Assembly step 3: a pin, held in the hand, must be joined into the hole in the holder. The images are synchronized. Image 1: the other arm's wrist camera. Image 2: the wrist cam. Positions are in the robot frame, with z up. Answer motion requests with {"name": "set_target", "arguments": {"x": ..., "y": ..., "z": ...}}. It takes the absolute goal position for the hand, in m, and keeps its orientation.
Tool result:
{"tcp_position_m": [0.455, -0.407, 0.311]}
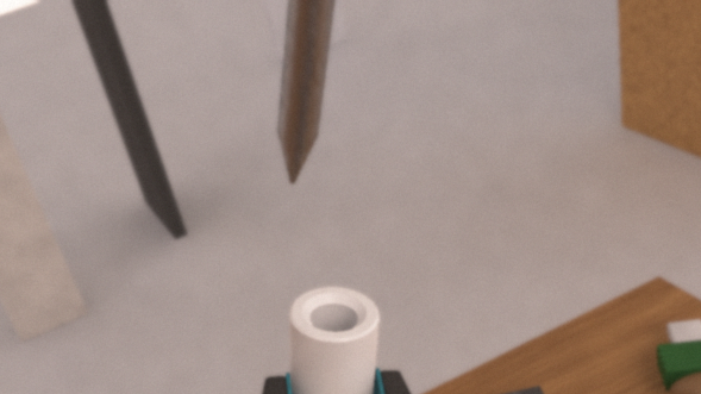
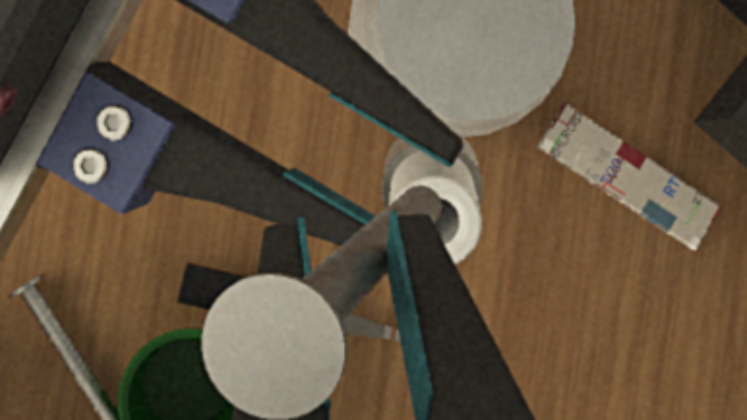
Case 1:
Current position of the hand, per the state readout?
[0.455, -0.407, 0.311]
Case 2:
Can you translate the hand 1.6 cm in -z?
{"name": "set_target", "arguments": {"x": 0.455, "y": -0.407, "z": 0.295}}
